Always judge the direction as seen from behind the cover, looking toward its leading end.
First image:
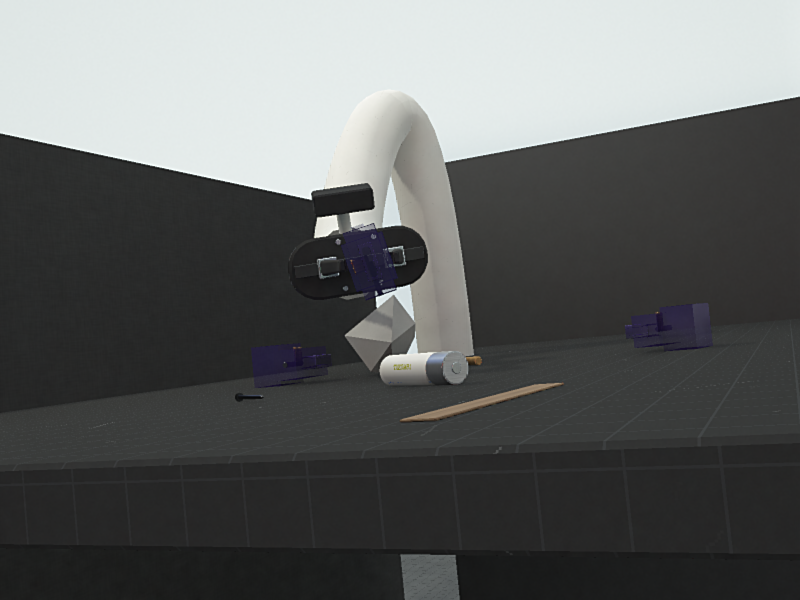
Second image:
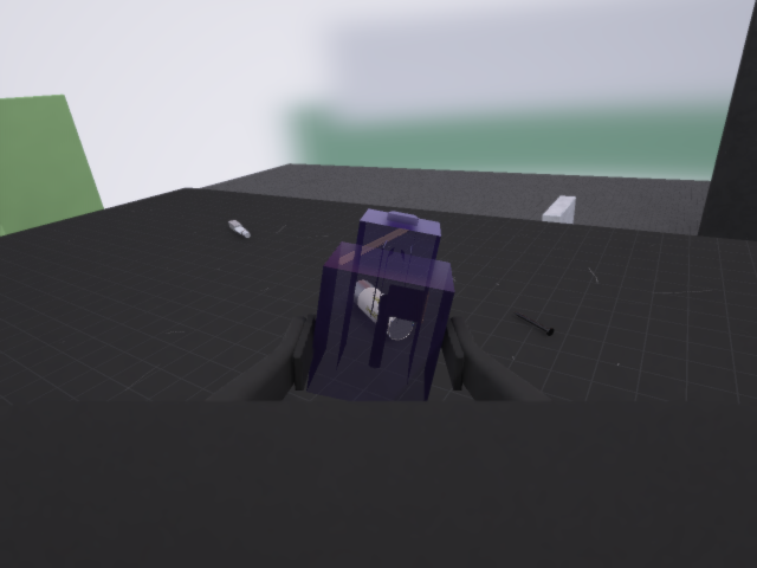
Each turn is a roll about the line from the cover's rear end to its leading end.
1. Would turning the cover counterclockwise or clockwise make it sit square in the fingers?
counterclockwise
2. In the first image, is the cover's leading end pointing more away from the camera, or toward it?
toward
